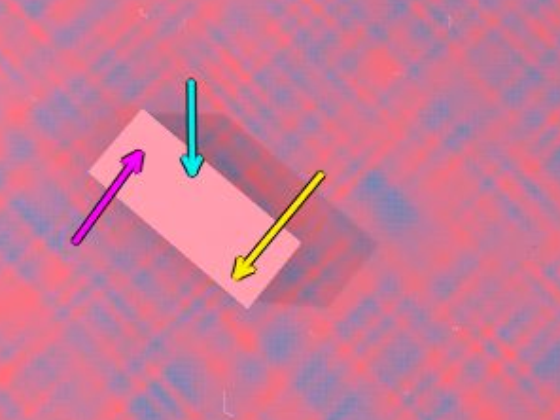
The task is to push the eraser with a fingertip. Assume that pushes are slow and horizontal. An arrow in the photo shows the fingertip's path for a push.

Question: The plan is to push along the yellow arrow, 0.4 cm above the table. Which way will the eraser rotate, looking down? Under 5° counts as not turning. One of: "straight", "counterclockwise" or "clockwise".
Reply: clockwise
